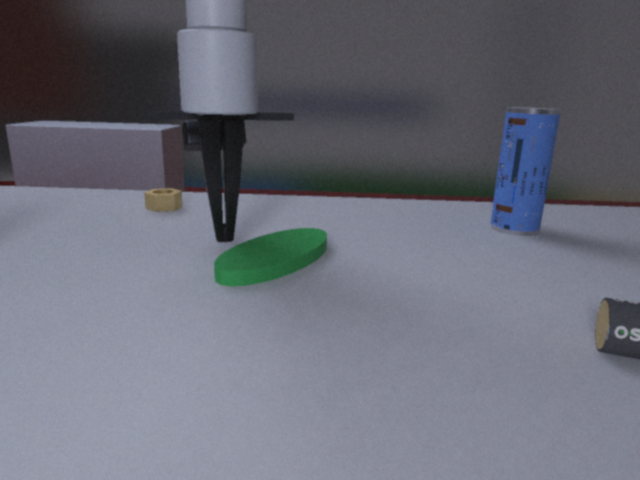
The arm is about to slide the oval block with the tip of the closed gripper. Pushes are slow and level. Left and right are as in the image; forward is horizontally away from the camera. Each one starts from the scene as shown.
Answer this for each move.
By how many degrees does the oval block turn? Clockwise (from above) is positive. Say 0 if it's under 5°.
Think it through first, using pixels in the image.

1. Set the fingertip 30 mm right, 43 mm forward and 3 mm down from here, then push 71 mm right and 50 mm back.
Center of mass: [276, 253]
Path: [262, 231] to [332, 248]
Looking along the push, its line passes 45 mm left of the center of mass.
Pushing on the left turns it clockwise.
Answer: 43

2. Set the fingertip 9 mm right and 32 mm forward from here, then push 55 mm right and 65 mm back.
Center of mass: [276, 253]
Path: [239, 230] to [291, 253]
Looking along the push, its line passes 7 mm left of the center of mass.
Pushing on the left turns it clockwise.
Answer: 29

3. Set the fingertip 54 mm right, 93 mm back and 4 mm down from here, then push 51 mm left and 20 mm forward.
Center of mass: [276, 253]
Path: [272, 284] to [210, 272]
Looking along the push, its line passes 61 mm left of the center of mass.
Pushing on the left turns it clockwise.
Answer: 25
